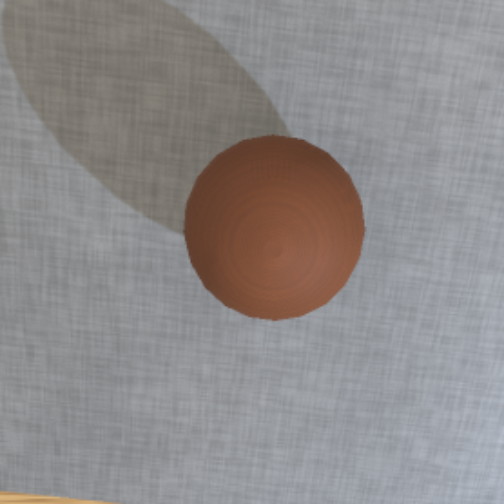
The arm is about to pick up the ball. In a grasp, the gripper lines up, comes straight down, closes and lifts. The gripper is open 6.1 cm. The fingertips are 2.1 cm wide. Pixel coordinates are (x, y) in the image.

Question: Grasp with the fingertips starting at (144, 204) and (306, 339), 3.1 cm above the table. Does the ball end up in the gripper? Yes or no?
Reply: Yes
